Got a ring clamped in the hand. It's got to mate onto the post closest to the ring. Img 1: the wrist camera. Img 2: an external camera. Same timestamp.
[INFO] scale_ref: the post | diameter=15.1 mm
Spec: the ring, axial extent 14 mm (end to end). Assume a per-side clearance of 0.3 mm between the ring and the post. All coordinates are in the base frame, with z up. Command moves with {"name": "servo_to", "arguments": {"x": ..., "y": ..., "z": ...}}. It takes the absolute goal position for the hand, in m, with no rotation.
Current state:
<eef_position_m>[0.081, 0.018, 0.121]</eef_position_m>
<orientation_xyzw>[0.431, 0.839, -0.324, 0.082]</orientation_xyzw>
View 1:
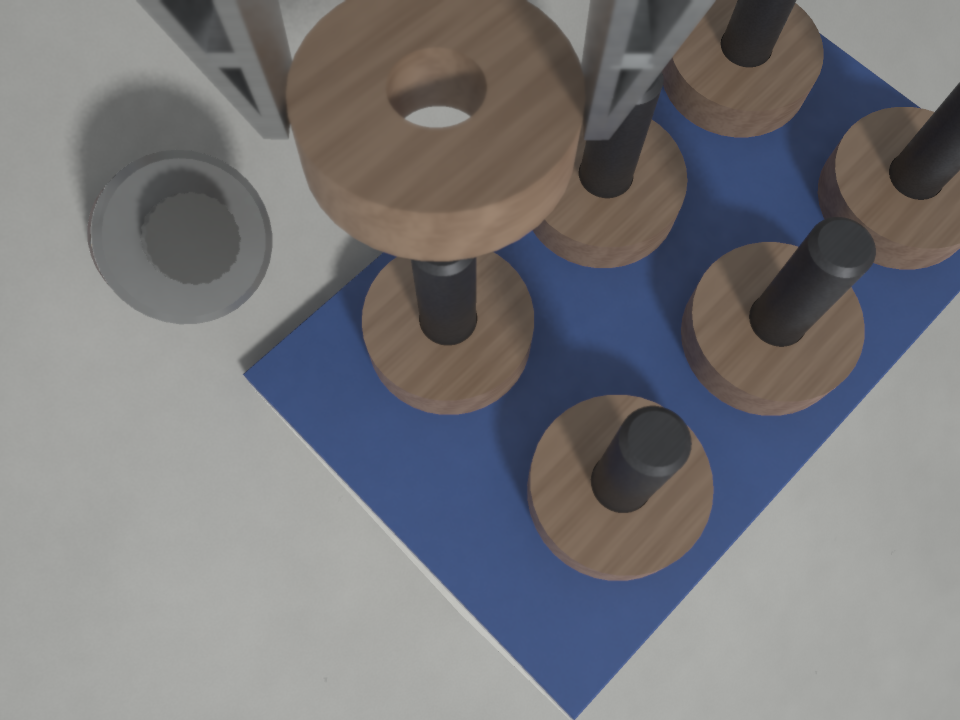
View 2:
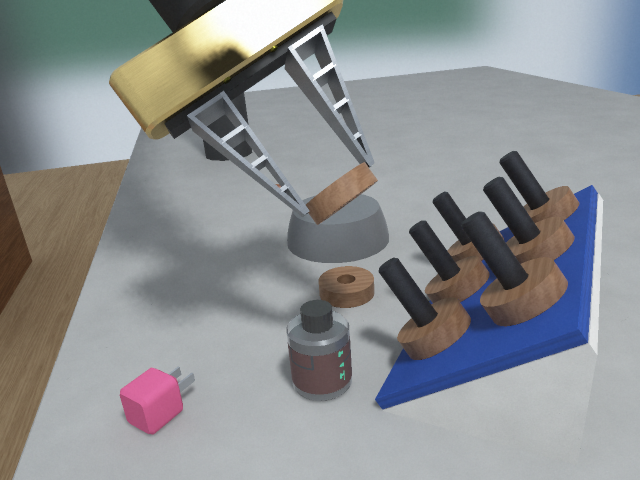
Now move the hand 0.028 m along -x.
{"name": "servo_to", "arguments": {"x": 0.053, "y": 0.018, "z": 0.121}}
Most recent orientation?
[0.431, 0.839, -0.324, 0.082]
